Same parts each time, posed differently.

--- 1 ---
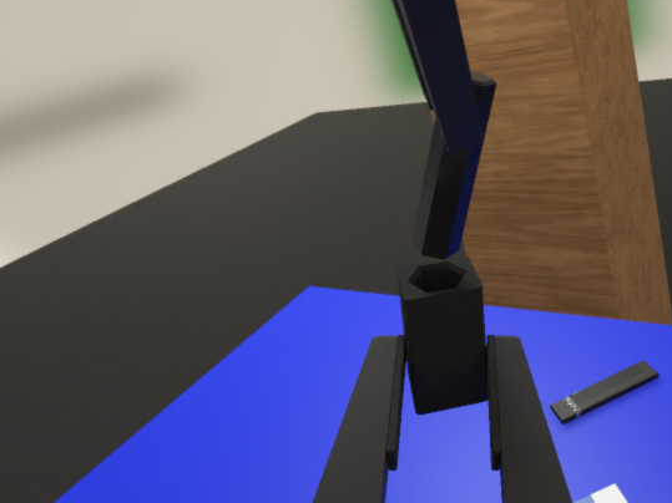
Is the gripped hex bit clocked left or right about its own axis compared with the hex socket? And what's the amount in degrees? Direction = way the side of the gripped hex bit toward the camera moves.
14° left

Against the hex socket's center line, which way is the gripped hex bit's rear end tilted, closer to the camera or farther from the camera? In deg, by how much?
4° closer

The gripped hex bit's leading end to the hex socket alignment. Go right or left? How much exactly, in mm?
0 mm
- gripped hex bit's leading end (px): (434, 248)
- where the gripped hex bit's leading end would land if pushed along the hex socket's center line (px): (436, 272)

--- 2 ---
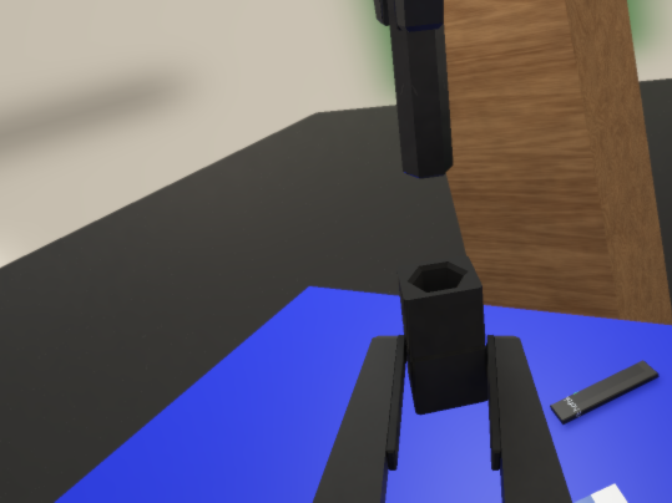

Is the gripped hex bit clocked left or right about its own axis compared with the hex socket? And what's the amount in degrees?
0°

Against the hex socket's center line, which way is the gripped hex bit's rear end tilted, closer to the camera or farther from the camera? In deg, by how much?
0°

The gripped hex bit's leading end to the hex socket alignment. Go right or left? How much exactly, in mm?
0 mm
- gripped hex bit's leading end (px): (428, 171)
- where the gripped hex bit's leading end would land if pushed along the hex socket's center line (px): (437, 276)

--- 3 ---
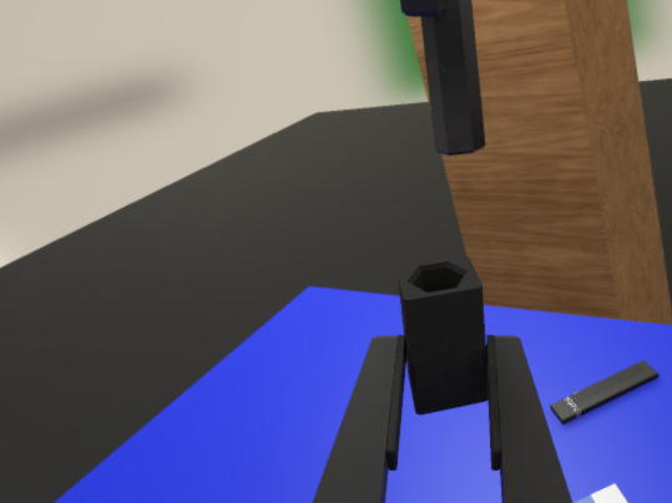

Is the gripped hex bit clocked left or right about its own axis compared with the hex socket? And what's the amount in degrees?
11° left

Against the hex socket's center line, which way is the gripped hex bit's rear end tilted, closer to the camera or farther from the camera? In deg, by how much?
7° farther

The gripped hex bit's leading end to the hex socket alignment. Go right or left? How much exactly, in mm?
6 mm left
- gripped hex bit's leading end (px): (460, 150)
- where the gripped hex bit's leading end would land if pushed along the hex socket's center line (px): (468, 268)

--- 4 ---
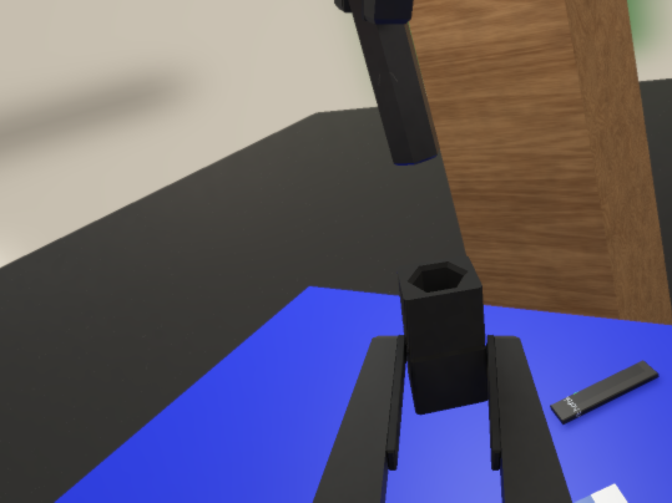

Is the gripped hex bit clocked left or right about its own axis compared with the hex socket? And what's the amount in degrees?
15° right

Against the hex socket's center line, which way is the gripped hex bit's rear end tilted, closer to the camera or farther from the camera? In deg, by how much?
3° farther

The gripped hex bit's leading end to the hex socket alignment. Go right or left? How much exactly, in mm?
2 mm right
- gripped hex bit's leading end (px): (417, 158)
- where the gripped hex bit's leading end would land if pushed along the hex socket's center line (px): (428, 276)

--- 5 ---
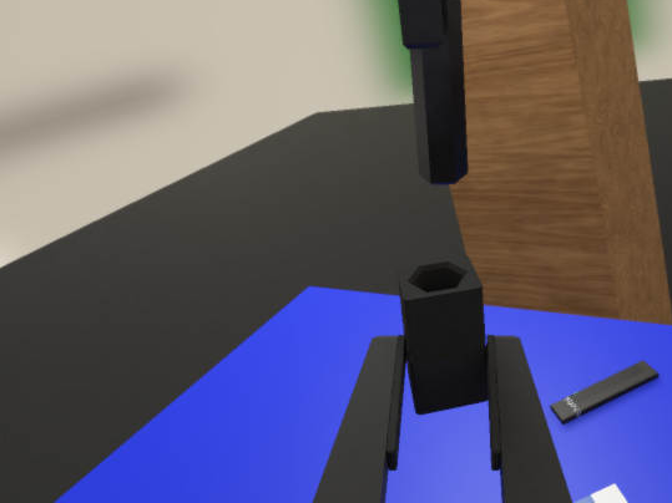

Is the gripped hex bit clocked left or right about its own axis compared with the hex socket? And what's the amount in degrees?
12° left

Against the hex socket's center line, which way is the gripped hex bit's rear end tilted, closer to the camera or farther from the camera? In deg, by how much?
6° closer

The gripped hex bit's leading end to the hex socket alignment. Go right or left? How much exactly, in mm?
3 mm left
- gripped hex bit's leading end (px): (443, 176)
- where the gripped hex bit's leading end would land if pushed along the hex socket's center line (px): (450, 264)

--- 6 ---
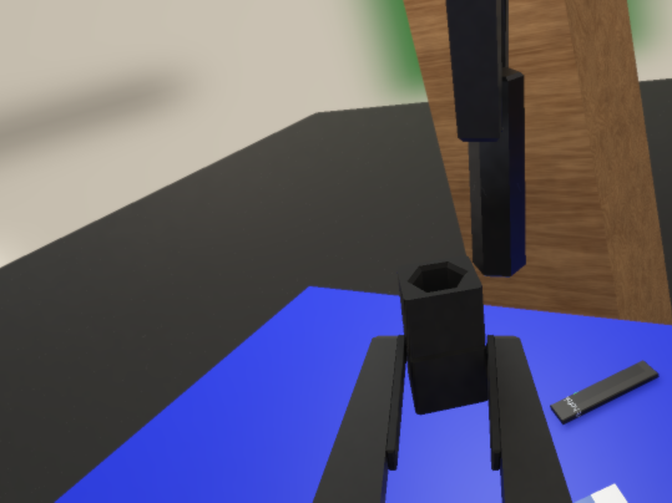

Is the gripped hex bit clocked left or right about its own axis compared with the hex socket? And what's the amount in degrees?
20° left

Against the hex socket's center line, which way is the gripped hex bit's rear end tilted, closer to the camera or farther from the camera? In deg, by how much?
2° closer

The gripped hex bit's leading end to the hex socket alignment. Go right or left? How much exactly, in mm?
12 mm left
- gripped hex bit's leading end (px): (499, 266)
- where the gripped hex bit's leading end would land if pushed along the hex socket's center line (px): (500, 295)

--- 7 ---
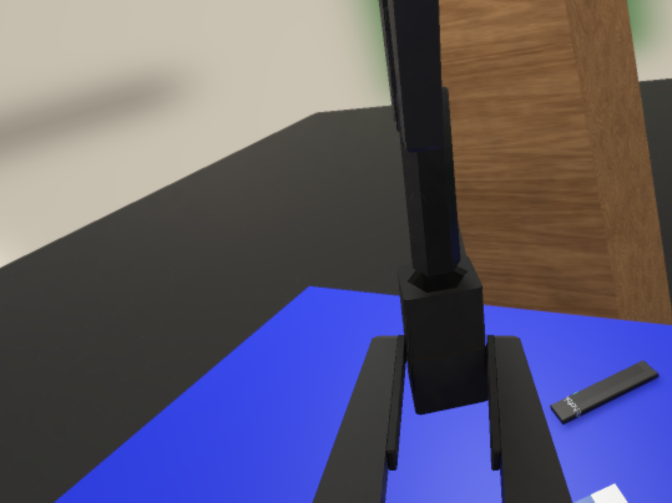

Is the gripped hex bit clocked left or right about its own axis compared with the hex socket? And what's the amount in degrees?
0°

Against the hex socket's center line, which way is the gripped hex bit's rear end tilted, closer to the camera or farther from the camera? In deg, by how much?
0°

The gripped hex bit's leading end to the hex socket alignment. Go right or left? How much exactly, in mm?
0 mm
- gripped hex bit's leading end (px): (437, 266)
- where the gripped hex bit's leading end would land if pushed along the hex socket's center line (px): (437, 276)

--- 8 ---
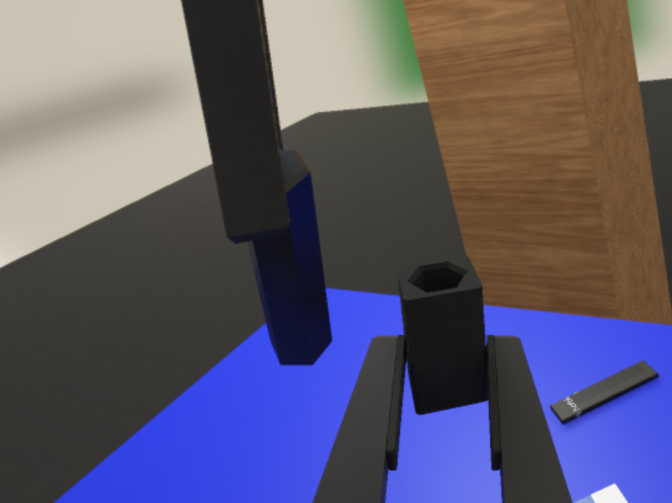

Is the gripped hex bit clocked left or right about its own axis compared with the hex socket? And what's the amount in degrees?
10° left

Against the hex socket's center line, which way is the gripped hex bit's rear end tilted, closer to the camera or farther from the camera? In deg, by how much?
21° closer

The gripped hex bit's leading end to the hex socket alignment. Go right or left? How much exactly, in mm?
25 mm right
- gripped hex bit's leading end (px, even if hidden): (301, 343)
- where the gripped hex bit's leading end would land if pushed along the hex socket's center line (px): (304, 360)
